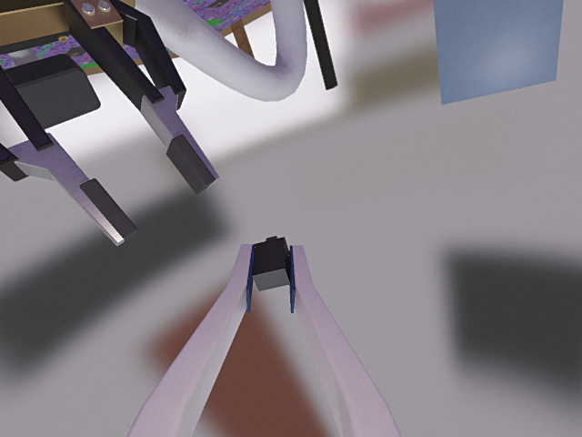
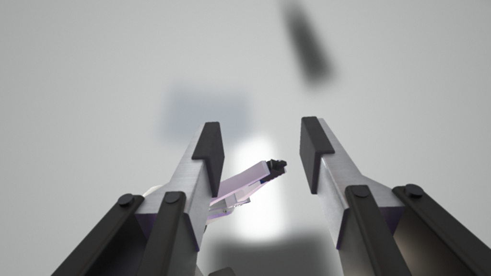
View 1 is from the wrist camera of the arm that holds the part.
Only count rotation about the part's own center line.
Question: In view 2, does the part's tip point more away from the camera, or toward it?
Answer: Toward
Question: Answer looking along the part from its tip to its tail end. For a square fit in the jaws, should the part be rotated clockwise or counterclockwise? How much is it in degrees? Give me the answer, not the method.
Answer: Counterclockwise, 17.6°
